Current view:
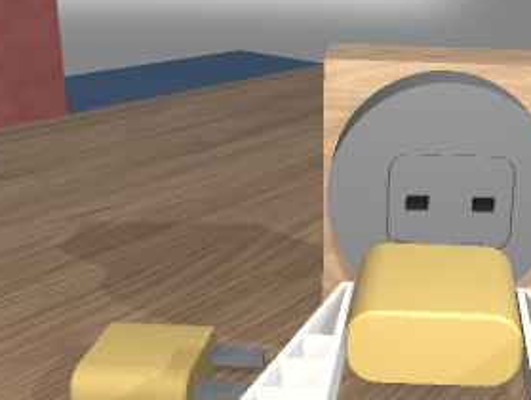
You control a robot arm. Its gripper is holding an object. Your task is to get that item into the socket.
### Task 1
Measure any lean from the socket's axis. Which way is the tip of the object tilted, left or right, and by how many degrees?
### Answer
Right, 5 degrees

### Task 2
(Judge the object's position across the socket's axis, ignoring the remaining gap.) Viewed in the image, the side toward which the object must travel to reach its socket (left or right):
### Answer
Right

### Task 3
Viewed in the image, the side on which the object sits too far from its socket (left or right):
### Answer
Left

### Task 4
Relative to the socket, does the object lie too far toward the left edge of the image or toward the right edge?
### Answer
It lies too far toward the left edge.

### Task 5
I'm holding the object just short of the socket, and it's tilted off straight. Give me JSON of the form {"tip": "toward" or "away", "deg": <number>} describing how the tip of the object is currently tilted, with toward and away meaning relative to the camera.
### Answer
{"tip": "toward", "deg": 2}
